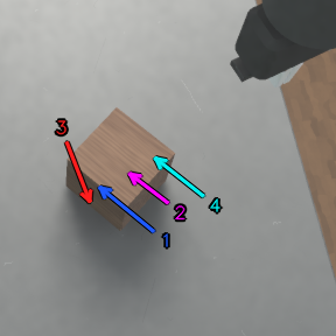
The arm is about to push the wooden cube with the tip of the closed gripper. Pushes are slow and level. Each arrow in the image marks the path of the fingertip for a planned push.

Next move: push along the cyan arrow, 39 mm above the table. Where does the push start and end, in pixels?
From (202, 195) to (155, 158)

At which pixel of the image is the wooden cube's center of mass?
(118, 170)

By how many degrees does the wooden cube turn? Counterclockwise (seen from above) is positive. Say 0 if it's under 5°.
19
